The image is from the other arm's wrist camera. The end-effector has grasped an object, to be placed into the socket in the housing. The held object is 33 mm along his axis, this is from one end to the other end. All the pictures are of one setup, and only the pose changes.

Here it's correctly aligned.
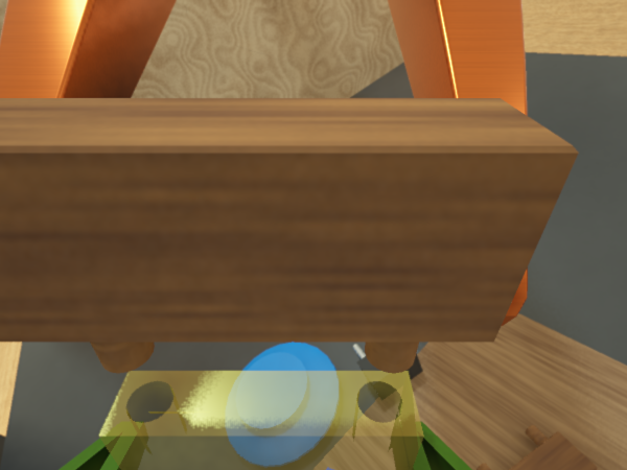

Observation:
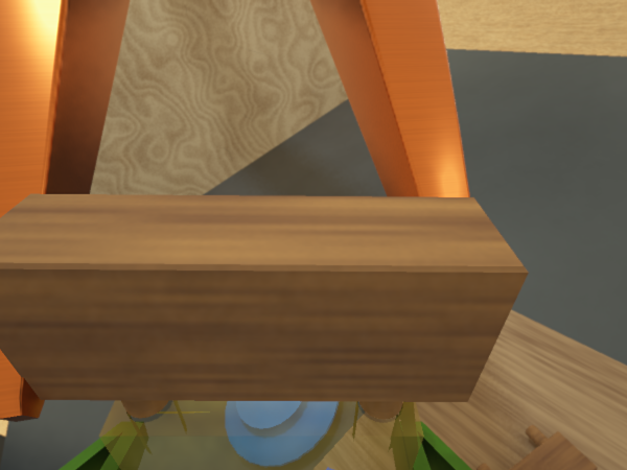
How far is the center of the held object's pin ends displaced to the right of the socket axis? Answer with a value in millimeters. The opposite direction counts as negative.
0.0
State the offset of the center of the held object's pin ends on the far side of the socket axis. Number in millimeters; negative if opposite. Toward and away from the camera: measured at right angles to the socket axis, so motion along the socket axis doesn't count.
0.0
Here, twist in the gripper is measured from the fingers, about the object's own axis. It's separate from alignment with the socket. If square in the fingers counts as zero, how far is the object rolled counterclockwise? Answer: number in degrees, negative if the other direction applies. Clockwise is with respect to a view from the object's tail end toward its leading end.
-11
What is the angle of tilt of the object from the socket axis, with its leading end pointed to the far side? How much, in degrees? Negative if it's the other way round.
0
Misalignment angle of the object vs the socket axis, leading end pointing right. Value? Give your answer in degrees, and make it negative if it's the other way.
0
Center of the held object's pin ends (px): (264, 399)
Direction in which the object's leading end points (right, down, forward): [-0.01, 0.80, 0.60]

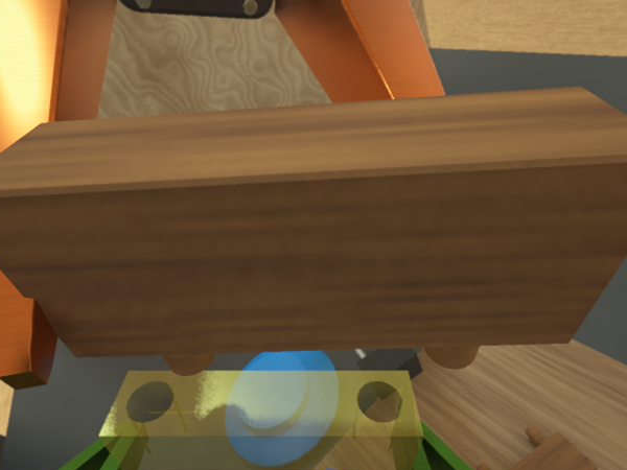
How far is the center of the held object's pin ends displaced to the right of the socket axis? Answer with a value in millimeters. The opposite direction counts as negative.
8.3
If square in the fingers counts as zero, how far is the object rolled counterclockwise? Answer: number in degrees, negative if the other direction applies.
-18
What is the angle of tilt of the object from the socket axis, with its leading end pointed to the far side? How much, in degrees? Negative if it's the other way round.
4
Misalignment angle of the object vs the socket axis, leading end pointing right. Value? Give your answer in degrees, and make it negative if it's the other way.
5
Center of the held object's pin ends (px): (318, 353)
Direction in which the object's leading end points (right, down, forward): [0.07, 0.75, 0.66]

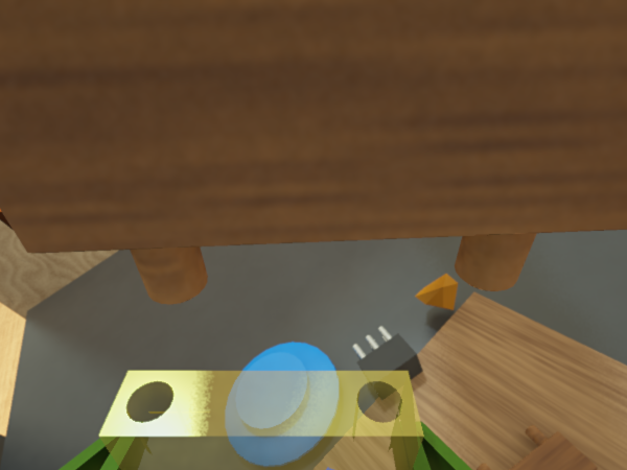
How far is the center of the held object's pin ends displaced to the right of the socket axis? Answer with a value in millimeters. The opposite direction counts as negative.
9.6
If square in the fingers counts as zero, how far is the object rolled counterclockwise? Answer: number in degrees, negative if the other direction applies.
0
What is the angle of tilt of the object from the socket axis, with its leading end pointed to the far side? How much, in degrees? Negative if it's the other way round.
1
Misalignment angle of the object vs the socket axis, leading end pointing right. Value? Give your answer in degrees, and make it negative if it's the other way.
2
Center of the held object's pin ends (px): (331, 280)
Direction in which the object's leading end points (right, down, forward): [0.03, 0.79, 0.61]

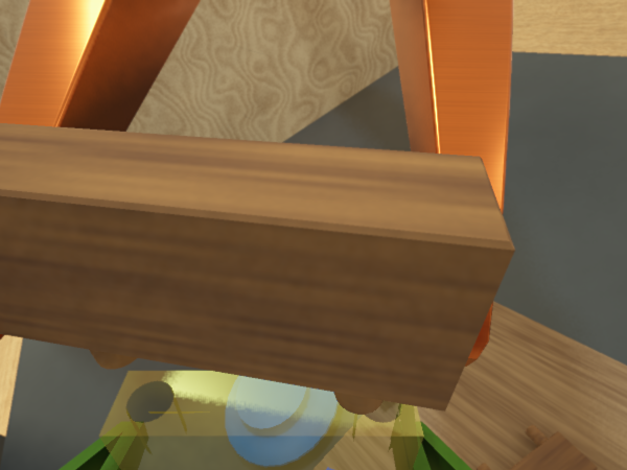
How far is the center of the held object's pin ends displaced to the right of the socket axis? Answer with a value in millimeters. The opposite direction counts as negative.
-3.8
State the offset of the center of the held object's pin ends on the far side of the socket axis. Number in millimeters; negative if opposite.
1.1
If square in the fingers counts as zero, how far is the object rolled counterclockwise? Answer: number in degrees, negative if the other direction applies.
-7
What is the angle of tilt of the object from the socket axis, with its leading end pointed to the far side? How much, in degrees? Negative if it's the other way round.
2
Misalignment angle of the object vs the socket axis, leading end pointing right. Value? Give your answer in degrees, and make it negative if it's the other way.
1
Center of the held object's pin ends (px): (234, 371)
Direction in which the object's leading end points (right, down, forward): [0.01, 0.77, 0.63]

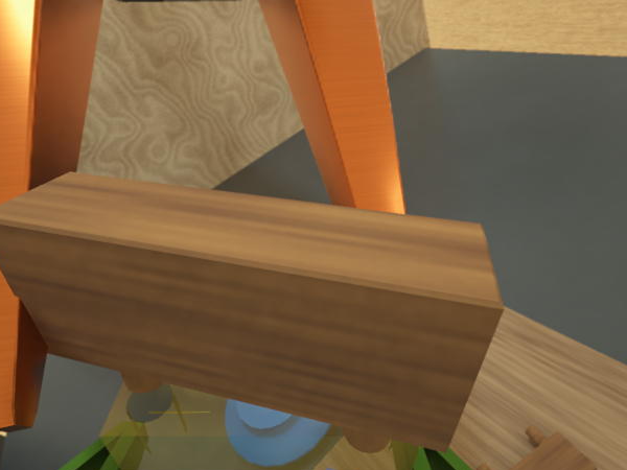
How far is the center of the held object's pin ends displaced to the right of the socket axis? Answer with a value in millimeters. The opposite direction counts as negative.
-2.3
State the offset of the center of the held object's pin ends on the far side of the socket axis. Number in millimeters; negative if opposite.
-0.1
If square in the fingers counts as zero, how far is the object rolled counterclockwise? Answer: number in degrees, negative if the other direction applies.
-29
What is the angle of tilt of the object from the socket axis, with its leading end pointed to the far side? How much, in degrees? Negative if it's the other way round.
-3
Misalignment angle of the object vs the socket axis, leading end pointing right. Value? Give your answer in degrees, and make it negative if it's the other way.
-1
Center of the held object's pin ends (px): (250, 403)
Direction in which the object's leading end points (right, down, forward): [-0.01, 0.83, 0.55]

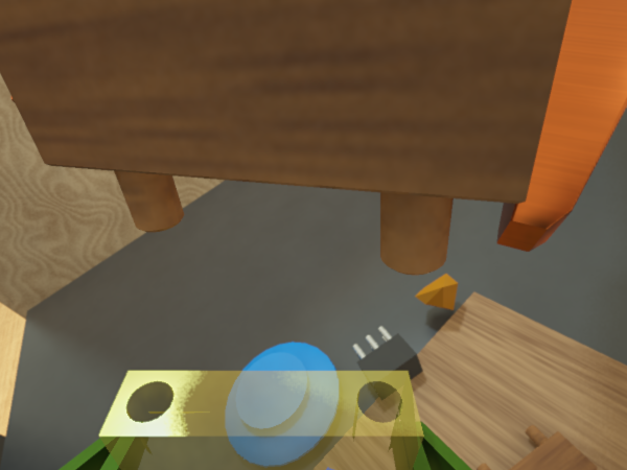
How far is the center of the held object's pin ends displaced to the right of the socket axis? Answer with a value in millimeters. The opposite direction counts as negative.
2.7
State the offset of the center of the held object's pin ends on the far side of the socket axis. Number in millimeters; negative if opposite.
5.7
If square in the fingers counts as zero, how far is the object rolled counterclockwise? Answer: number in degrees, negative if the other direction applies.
0
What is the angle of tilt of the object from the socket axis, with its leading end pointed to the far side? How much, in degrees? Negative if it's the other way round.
-5
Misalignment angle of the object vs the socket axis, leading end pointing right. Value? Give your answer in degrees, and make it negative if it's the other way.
5
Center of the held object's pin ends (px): (268, 238)
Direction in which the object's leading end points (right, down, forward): [0.10, 0.84, 0.53]

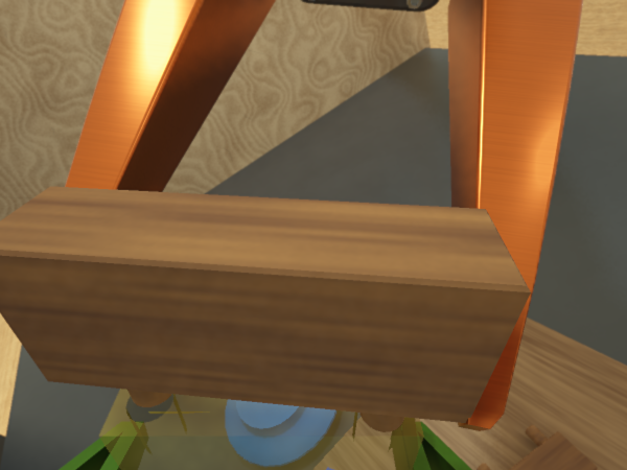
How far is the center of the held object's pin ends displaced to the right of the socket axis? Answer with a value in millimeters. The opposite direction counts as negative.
0.0
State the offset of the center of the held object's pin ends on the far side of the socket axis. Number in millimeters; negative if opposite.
-0.1
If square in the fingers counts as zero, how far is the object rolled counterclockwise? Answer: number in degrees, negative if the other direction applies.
5
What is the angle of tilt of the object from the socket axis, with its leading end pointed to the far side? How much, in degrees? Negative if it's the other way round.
0
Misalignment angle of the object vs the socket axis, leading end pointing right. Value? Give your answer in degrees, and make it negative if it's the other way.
0
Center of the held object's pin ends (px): (265, 400)
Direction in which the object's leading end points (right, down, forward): [0.00, 0.80, 0.60]
